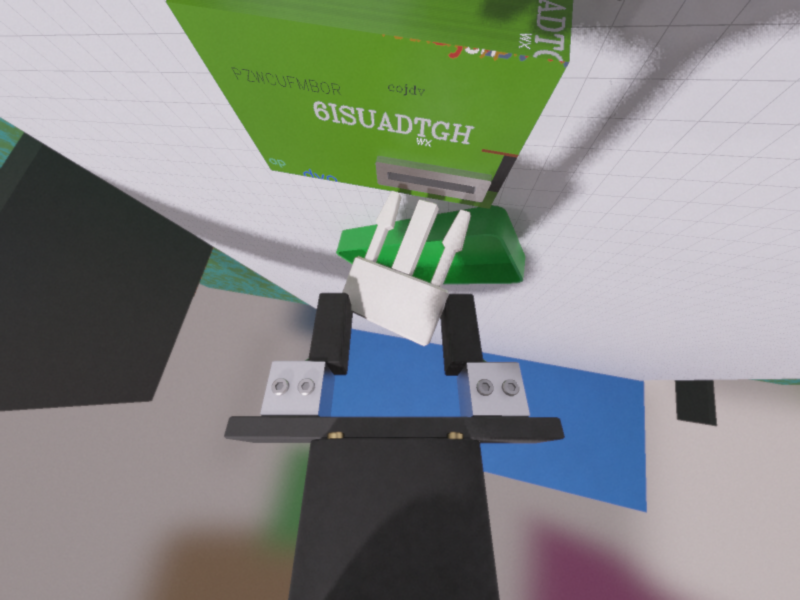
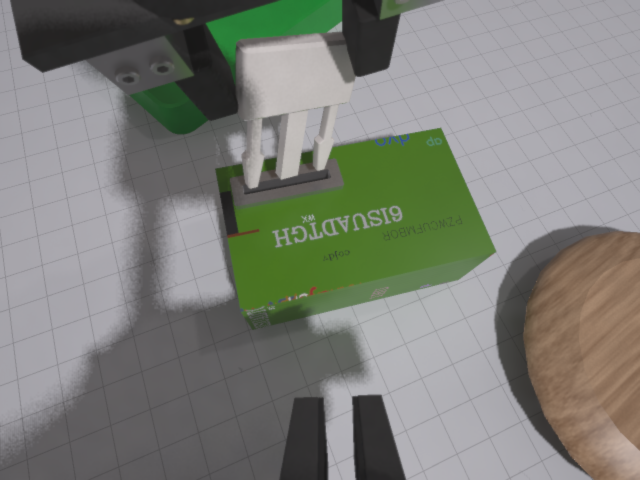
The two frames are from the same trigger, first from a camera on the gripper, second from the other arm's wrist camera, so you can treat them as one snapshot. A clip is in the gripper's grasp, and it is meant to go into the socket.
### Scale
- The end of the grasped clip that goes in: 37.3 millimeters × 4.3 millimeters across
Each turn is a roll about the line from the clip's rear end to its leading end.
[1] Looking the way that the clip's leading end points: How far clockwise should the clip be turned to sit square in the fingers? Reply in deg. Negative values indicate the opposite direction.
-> 21

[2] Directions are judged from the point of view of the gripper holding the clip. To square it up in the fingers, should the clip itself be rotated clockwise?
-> Yes

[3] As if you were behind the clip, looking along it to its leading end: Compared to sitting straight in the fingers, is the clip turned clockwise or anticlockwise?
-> Anticlockwise
